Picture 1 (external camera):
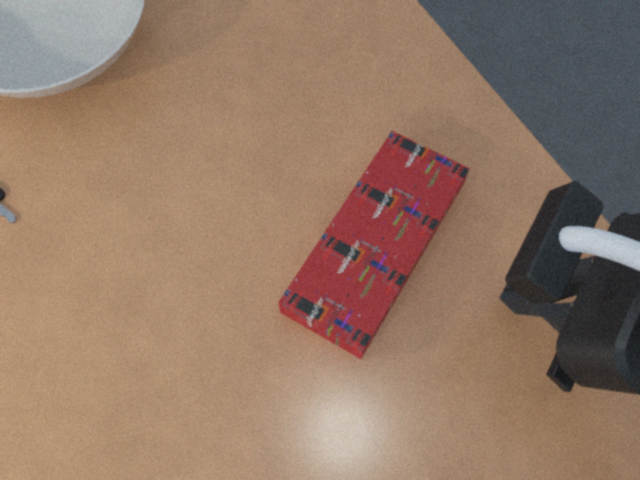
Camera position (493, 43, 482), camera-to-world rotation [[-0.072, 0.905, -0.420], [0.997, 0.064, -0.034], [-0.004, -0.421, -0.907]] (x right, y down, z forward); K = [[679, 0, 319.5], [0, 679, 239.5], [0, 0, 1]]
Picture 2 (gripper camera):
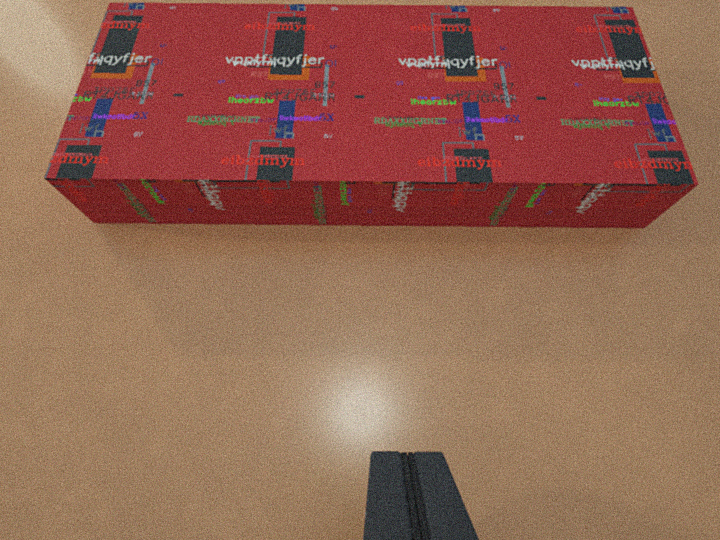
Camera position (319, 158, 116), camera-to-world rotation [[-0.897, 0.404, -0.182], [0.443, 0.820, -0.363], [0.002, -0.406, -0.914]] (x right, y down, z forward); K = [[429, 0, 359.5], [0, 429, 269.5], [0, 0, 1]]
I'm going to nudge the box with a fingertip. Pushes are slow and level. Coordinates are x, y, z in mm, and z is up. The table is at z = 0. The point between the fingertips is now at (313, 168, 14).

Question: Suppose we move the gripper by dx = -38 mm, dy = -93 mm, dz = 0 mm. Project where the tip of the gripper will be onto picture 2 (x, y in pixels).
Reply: (367, 125)

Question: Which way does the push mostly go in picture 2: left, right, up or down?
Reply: up

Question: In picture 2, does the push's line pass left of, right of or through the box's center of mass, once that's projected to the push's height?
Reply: Through it

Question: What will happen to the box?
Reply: It slides along with almost no turn.

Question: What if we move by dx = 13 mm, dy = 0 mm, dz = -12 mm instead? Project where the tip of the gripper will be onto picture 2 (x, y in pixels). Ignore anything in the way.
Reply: (352, 517)
